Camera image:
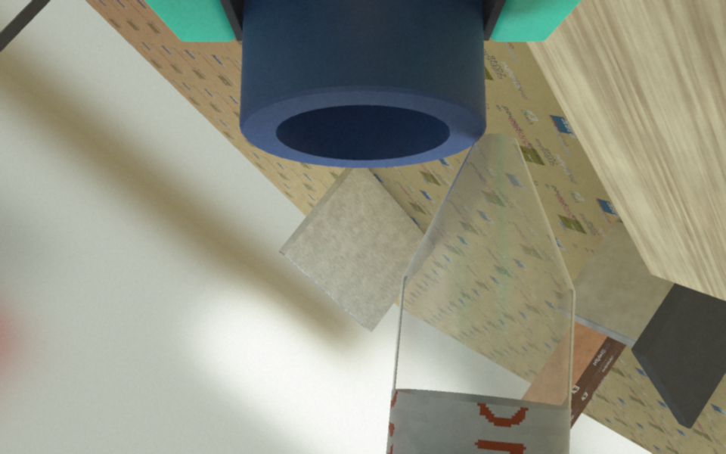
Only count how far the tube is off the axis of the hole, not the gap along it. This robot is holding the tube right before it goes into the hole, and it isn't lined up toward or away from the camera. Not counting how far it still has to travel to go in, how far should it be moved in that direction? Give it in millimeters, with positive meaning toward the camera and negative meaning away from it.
+2 mm
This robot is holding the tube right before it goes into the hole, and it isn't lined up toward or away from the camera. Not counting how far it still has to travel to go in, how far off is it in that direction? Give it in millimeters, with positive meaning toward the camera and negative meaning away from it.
-2 mm
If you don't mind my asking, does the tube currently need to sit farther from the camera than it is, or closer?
closer
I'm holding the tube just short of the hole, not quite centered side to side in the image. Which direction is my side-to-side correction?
Leftward.
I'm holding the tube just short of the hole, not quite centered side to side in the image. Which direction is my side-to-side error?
Rightward.
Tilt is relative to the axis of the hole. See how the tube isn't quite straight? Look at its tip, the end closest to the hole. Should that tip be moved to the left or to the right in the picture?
Left
